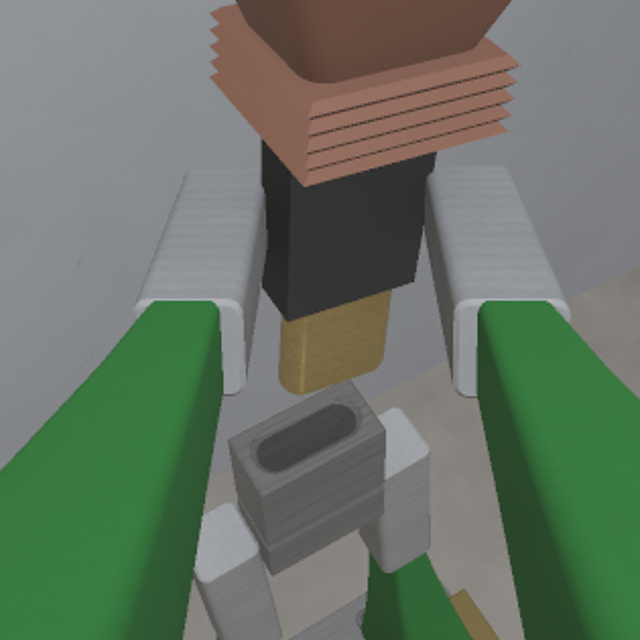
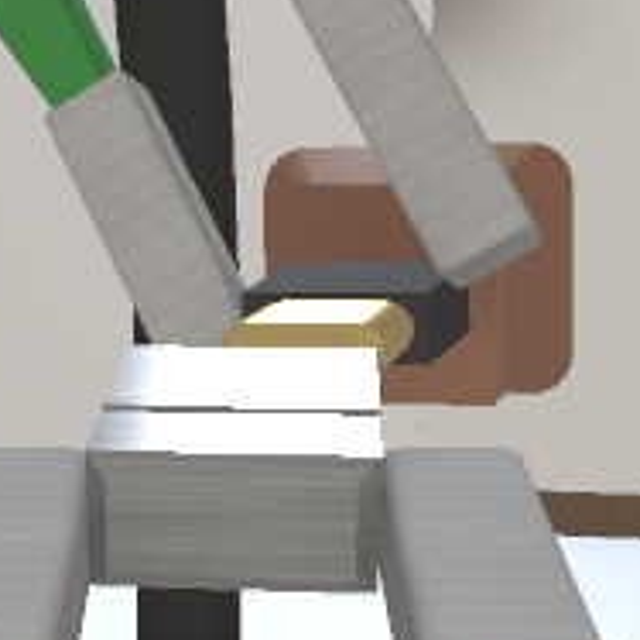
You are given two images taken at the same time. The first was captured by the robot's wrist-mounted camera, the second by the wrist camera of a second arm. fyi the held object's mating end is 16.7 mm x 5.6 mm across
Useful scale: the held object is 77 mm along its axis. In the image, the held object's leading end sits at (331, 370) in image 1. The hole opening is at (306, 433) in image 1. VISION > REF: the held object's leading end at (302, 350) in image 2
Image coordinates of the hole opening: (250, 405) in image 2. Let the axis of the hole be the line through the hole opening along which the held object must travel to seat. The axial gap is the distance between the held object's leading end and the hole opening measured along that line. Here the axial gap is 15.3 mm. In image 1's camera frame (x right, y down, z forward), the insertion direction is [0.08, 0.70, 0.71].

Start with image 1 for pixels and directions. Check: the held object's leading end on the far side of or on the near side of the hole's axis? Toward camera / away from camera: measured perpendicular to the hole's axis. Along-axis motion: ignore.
far side

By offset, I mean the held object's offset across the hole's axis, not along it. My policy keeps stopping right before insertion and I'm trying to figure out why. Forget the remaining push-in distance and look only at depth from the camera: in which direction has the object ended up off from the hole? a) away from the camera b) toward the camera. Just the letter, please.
a

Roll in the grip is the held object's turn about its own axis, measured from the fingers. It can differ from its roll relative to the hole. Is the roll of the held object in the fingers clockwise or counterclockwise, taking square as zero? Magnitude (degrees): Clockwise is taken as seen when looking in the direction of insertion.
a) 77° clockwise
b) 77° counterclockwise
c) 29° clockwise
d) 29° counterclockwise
d

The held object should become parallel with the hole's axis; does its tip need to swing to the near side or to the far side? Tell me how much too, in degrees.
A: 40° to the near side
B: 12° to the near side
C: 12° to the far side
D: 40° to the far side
C

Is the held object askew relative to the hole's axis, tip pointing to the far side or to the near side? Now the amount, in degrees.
12° to the near side

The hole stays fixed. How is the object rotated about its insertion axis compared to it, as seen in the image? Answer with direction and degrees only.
clockwise 2 degrees

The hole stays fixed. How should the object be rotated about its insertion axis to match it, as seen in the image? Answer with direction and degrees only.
counterclockwise 2 degrees

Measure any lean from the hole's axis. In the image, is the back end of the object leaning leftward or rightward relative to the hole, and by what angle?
Rightward, 5°

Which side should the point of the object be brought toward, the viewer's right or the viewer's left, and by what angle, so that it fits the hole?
The viewer's right, 5°
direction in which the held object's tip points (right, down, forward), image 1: [-0.01, 0.83, 0.55]
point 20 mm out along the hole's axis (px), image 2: (260, 343)
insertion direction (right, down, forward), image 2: [-0.13, 0.29, -0.95]
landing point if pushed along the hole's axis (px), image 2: (298, 398)
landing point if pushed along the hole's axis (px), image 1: (333, 424)
